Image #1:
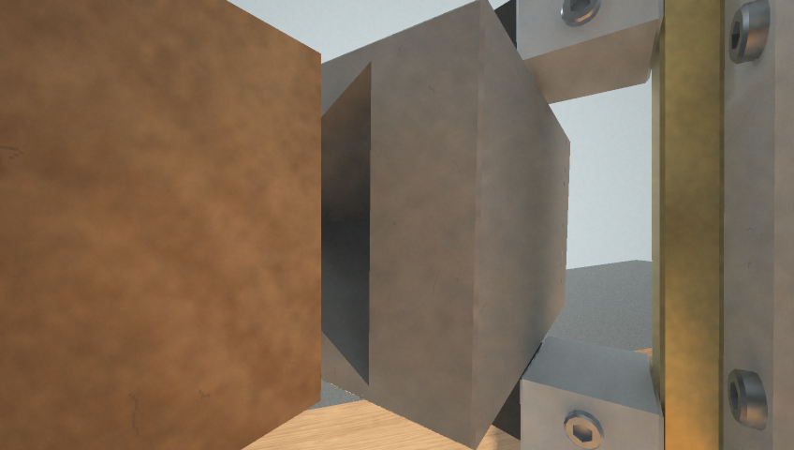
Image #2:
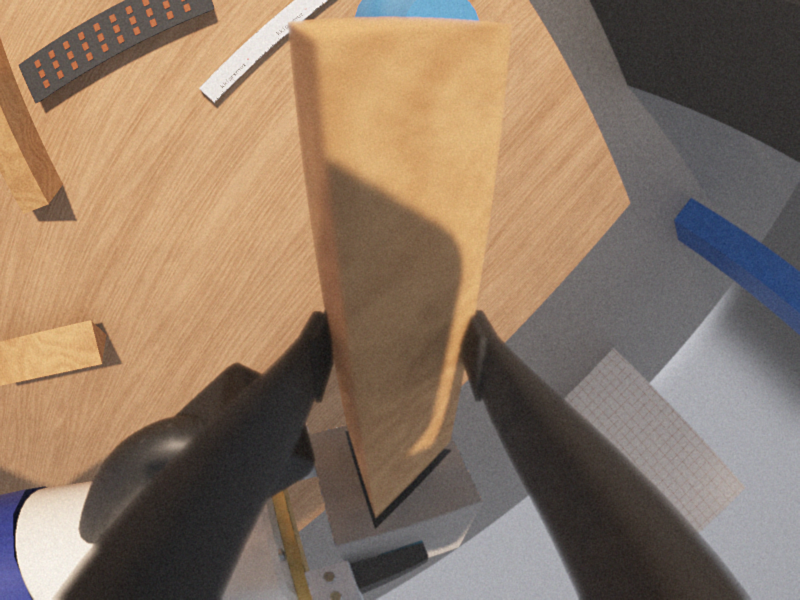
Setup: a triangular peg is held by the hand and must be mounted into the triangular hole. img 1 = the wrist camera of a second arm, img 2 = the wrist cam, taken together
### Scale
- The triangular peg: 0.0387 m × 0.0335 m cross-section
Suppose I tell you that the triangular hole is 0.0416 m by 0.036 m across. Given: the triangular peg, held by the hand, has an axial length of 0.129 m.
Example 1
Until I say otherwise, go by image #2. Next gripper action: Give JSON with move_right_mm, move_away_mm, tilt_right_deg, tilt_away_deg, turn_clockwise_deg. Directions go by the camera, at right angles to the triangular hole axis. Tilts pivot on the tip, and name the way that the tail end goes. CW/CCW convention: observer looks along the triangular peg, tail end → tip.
{"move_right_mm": -0.2, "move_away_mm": -0.5, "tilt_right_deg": 0, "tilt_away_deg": 0, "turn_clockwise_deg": 0}

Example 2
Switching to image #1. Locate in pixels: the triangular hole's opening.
[308, 224]

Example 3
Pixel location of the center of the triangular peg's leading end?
[264, 228]

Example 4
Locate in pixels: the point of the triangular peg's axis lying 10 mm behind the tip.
[176, 230]

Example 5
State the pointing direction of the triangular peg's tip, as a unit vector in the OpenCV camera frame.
[0.57, -0.03, 0.82]

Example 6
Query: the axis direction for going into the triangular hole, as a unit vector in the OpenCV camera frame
[0.57, -0.03, 0.82]

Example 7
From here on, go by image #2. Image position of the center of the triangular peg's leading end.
[390, 459]

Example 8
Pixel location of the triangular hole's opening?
[390, 468]

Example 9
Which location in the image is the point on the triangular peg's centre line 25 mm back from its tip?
[389, 423]

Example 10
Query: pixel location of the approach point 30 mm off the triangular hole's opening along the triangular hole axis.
[388, 428]

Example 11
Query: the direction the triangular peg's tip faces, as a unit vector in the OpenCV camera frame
[0.00, 0.74, 0.68]

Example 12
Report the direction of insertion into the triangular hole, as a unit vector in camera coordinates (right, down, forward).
[0.00, 0.74, 0.68]

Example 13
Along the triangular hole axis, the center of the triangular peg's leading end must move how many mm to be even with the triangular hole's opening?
7 mm

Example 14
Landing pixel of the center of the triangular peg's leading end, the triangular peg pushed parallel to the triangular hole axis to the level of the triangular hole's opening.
[390, 467]

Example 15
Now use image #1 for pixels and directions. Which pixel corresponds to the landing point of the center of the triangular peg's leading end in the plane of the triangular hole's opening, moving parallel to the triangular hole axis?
[307, 227]

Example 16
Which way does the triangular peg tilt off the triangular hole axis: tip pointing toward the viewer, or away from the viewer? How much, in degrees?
0°
